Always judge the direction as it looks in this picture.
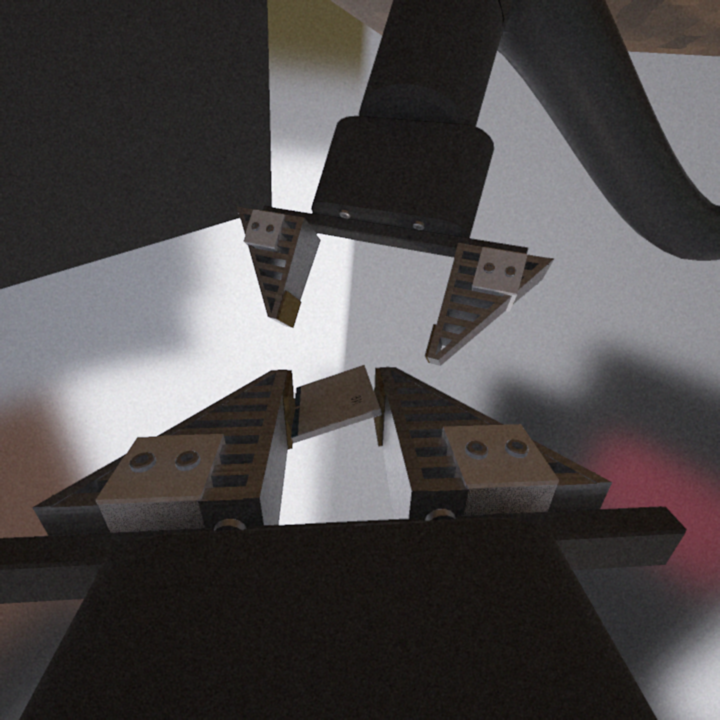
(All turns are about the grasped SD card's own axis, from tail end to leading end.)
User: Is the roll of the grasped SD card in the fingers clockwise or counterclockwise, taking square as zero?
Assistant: counterclockwise
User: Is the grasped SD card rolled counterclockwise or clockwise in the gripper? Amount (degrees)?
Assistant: counterclockwise, 17°
